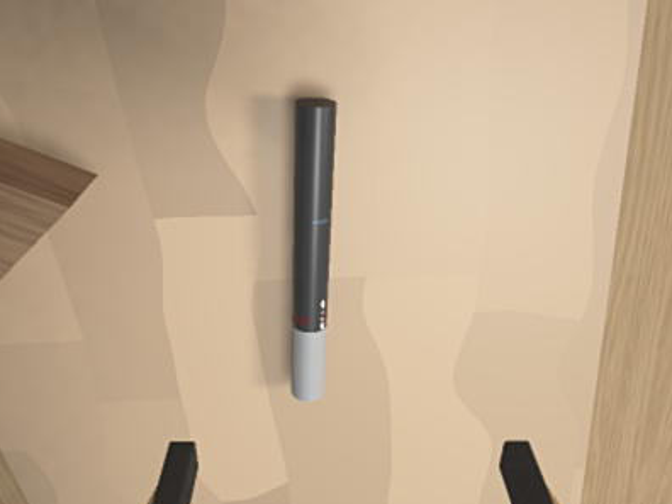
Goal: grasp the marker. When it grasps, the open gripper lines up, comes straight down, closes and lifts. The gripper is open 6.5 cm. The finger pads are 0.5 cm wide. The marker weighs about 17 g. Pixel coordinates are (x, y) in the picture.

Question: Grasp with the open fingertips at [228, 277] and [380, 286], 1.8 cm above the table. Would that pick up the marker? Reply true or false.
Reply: false
